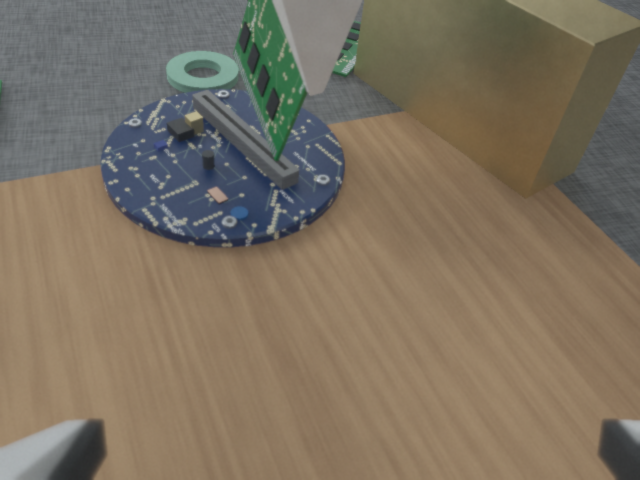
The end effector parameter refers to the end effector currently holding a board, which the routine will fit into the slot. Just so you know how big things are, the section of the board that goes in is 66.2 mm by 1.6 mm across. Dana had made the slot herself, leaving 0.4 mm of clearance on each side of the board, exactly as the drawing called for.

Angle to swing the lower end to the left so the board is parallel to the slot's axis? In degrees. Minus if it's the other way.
-14
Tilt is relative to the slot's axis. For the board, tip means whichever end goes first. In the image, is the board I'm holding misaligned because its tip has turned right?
No
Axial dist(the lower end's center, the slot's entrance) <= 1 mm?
No
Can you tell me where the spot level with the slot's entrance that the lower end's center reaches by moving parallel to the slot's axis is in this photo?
x=253, y=135
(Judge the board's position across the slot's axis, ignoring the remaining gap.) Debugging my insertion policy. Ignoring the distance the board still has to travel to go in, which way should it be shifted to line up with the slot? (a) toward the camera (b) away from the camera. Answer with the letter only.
b
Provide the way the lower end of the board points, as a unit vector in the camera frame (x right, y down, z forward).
[-0.35, 0.59, 0.73]
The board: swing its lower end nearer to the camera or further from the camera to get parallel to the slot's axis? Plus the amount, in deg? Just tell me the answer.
7° nearer
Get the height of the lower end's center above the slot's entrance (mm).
16.1
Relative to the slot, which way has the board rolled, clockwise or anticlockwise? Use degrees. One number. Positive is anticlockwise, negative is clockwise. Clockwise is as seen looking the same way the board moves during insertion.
-17
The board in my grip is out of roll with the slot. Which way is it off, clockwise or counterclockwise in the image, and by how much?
Clockwise, by 17°.
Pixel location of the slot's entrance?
x=242, y=130
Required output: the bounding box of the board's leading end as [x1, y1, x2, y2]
[233, 56, 277, 158]
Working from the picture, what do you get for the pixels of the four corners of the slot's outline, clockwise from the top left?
x=201, y=96, x=206, y=95, x=288, y=167, x=283, y=169
